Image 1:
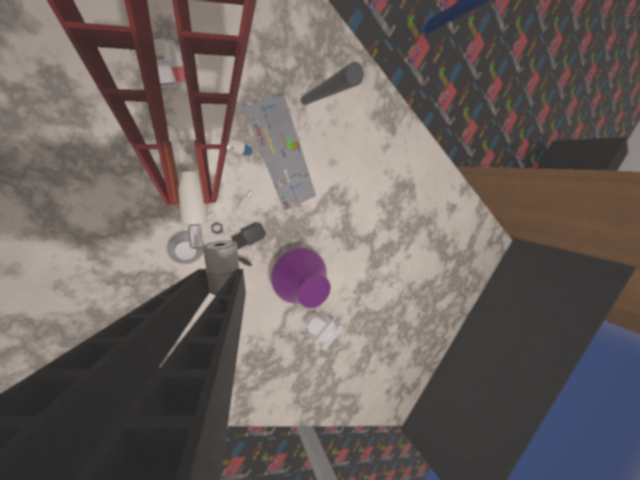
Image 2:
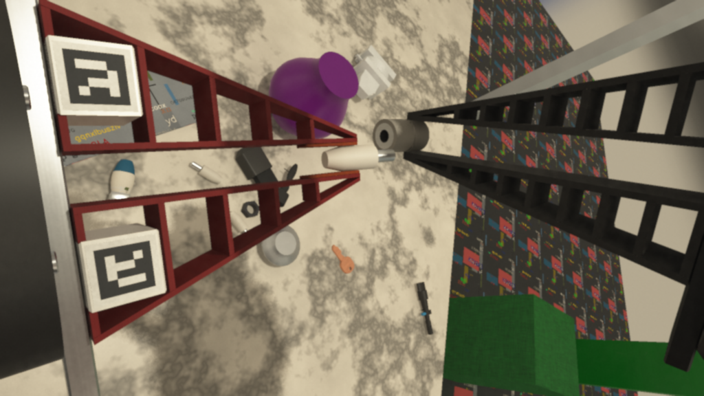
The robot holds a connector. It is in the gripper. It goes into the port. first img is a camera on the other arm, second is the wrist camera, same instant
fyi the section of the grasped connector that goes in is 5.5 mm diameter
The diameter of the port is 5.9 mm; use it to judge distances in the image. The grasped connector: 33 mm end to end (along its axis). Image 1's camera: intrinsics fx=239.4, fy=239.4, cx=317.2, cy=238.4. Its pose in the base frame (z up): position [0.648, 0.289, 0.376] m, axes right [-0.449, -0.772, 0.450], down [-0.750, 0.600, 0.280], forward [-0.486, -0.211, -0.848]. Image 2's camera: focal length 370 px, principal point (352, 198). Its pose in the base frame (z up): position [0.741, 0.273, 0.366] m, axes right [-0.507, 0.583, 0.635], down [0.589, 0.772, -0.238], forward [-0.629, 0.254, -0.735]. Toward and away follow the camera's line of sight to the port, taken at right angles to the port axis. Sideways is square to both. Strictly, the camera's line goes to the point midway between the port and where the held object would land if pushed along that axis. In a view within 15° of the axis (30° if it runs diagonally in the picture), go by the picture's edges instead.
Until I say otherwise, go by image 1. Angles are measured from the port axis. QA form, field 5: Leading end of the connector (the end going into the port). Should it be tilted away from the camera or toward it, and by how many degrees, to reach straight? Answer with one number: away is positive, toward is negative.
12°

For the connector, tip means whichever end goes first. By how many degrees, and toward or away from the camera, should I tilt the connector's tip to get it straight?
12 degrees, away from the camera.

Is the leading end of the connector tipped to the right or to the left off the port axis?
Left

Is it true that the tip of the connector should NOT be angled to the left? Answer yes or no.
yes

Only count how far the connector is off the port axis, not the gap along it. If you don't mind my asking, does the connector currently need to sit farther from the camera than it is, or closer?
farther

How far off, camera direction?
3.0 mm too close to the camera.

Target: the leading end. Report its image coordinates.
(196, 248)

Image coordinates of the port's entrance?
(219, 244)

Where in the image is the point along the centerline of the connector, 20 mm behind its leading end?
(193, 203)

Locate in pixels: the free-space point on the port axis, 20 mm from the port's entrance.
(214, 202)

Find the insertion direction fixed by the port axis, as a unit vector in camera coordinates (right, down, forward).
[0.02, 0.96, 0.27]

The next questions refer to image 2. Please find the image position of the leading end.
(393, 155)

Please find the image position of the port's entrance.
(384, 136)

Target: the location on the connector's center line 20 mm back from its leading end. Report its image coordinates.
(353, 157)

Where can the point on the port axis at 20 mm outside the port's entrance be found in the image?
(350, 137)

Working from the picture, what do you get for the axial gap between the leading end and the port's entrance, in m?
0.0006 m

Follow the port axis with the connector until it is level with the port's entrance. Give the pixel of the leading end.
(394, 155)

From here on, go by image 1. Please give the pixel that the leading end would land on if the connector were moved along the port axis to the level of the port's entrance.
(196, 249)
